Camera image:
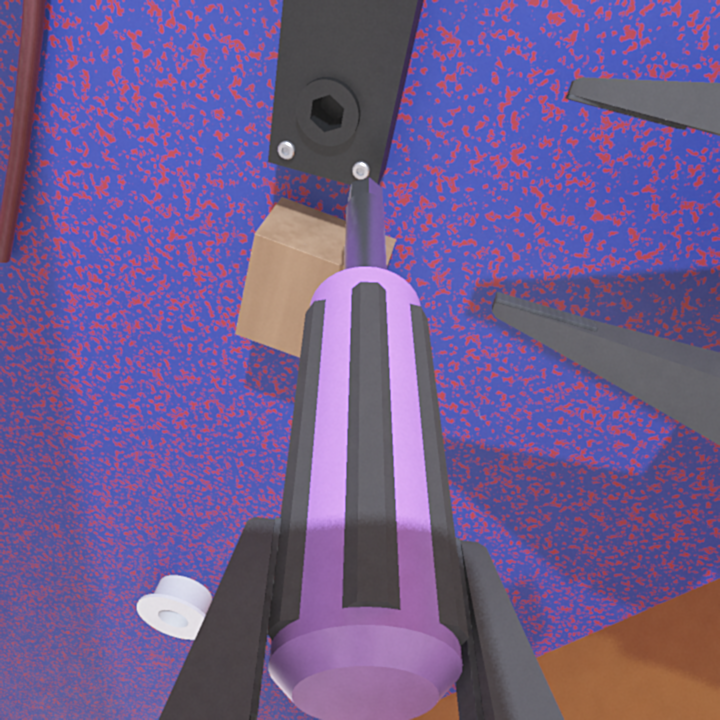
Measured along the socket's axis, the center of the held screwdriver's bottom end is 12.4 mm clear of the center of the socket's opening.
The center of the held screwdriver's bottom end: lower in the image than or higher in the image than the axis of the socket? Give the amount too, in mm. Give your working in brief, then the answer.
Leading end at (365, 192), socket at (326, 113)
Gap along the axis ≈ 12.4 mm
Pushed straight in, it lands at (373, 175)
Its miss has a component of 58.6 px down in the image
Scale that way ≈ 3.52 px/mm
Offset = 58.6 / 3.52 = 16.6 mm
=> Lower, 16.6 mm
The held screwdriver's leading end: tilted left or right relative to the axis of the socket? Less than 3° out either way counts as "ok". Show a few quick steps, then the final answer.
Leading end at (365, 192)
50 mm back along its center line: (365, 297)
If it were straight, that would be at (319, 286)
The difference has a component of 45.2 px right
At about 4.59 px/mm, that's 45.2 / 4.59 = 9.8 mm
Its tail end leans asin(9.8 / 50) = 11° that way, so its leading end points left
=> Left
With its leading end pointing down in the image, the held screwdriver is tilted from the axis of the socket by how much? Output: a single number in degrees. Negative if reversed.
-2
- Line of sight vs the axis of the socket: 22°
